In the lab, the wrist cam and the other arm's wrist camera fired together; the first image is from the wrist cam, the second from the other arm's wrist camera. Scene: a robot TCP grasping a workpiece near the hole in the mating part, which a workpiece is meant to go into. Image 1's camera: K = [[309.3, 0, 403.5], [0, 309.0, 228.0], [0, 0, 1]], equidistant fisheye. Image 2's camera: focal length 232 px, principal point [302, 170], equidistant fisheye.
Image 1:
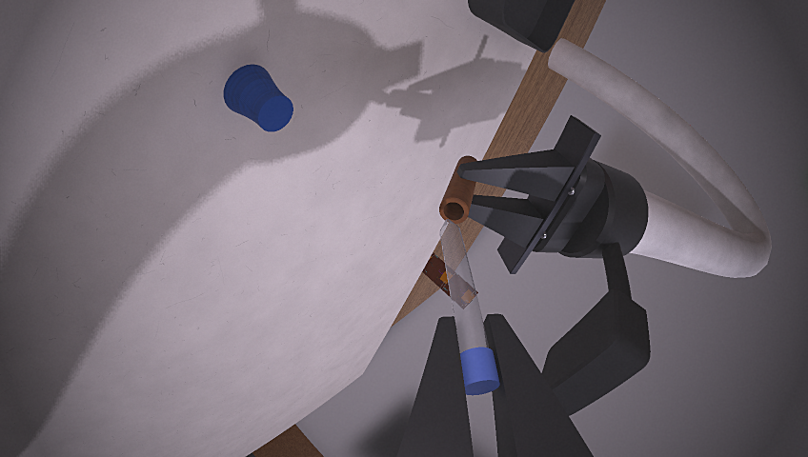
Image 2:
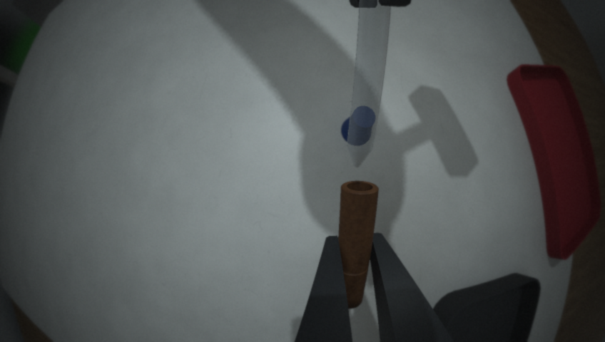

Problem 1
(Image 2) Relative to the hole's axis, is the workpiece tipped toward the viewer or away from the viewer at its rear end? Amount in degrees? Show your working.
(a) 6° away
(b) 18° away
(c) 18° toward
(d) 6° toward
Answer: If it were straight, the workpiece would be seen about 76° from end-on
It's seen about 58° from end-on
Its rear end leans 76 - 58 = 18° toward the viewer, so its tip points away from the viewer
So: c

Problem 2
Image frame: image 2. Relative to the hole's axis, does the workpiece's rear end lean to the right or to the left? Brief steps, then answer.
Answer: Tip at [356, 165]
50 mm back along its center line: [374, 14]
If it were straight, that would be at [355, 23]
The difference has a component of 17.8 px to the right
At about 3.23 px/mm, that's 17.8 / 3.23 = 5.5 mm
Its rear end leans asin(5.5 / 50) = 6° that way, so its tip points to the left
So: right
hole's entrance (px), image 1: [453, 211]
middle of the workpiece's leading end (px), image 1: [447, 221]
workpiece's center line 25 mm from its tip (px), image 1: [456, 260]
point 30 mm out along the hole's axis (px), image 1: [440, 250]
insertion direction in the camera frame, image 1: [0.30, -0.53, 0.79]
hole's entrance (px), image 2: [359, 186]
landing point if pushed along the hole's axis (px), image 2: [355, 185]
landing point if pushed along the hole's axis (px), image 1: [450, 212]

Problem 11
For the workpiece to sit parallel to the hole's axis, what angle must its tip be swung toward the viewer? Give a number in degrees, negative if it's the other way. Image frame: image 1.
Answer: 0
